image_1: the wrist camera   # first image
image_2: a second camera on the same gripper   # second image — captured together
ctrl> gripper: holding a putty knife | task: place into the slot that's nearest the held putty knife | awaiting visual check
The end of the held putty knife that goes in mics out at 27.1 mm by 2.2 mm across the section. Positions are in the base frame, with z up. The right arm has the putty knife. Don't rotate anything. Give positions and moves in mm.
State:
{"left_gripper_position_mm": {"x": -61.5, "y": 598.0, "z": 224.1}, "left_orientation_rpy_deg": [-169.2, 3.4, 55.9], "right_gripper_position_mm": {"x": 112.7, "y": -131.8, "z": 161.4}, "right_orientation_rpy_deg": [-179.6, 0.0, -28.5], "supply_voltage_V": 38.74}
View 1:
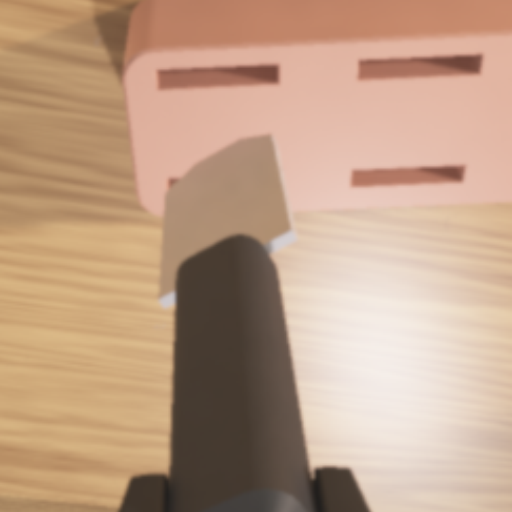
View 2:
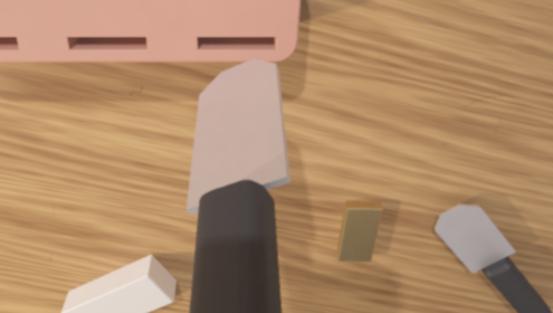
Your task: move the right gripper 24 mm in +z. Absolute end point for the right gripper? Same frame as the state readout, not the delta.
{"x": 112.7, "y": -131.8, "z": 185.4}

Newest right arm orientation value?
[-179.6, 0.0, -28.5]

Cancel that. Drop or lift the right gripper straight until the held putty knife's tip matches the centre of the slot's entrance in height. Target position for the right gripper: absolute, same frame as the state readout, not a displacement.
{"x": 112.7, "y": -131.8, "z": 134.0}
